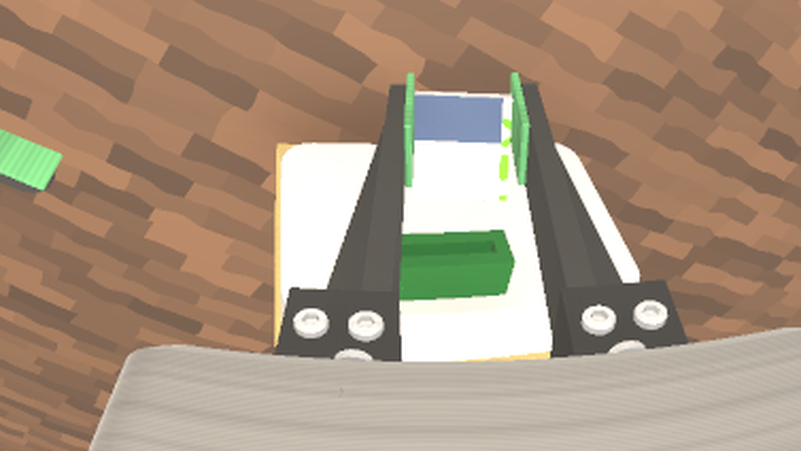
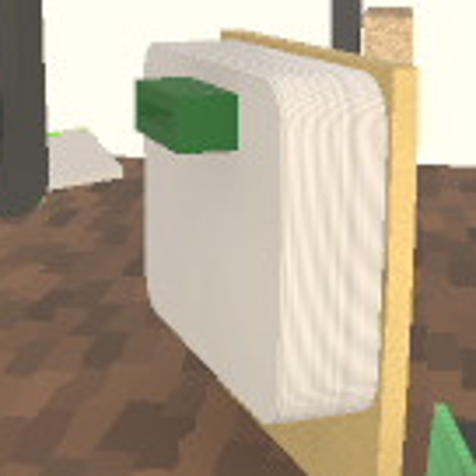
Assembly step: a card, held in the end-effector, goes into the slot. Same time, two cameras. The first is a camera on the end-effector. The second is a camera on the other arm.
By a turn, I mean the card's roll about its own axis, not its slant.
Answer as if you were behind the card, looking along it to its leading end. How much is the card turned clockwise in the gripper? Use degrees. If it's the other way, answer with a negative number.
5

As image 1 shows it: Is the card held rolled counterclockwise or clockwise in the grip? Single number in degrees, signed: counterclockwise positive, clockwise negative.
-5
